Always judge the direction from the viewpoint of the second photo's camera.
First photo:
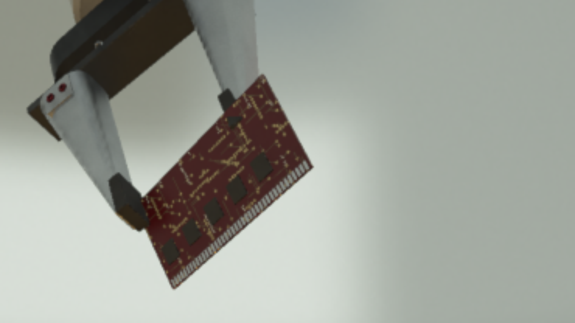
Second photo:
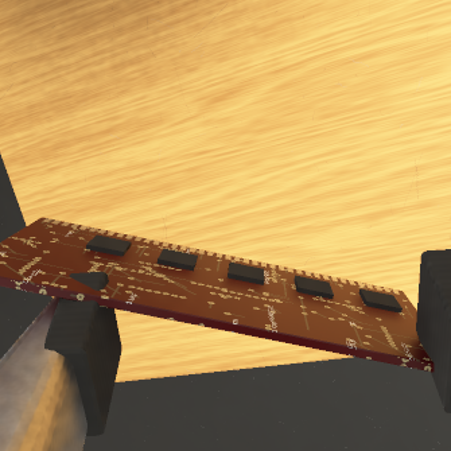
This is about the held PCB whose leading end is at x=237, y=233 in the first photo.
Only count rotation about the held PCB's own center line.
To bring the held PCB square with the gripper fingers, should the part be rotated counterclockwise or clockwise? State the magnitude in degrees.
16° counterclockwise
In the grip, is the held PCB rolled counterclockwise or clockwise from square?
clockwise
